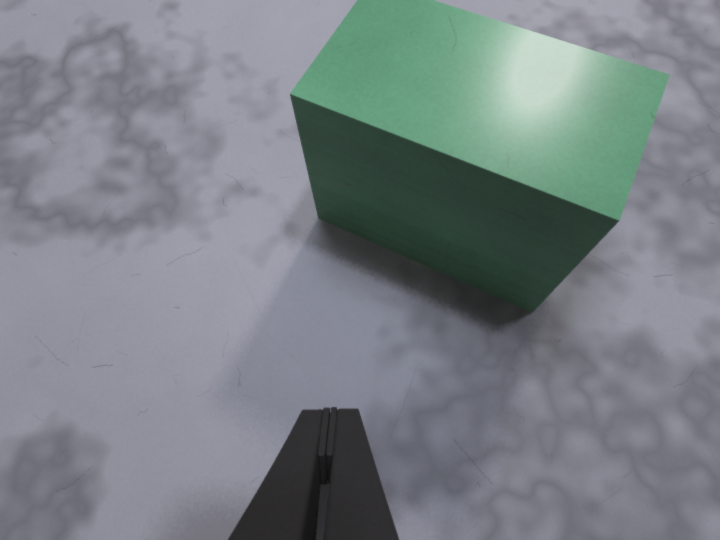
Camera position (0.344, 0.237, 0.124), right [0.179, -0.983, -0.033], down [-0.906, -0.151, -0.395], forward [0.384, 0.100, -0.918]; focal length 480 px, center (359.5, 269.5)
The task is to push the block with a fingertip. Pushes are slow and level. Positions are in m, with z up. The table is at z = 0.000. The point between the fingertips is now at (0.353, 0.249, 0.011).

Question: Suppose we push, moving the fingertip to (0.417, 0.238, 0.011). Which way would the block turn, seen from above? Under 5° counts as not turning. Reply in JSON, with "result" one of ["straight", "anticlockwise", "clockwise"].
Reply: {"result": "clockwise"}

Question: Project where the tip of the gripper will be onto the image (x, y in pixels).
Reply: (417, 189)
